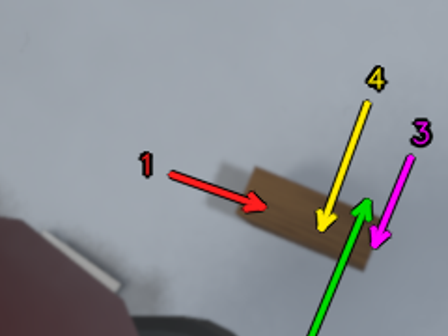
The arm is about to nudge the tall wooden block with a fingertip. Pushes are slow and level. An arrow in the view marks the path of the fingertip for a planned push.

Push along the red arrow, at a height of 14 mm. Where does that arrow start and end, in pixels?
From [171, 174] to [262, 206]

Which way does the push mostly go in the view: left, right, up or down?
right

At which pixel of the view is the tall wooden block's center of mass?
[313, 222]

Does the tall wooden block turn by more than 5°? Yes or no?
No
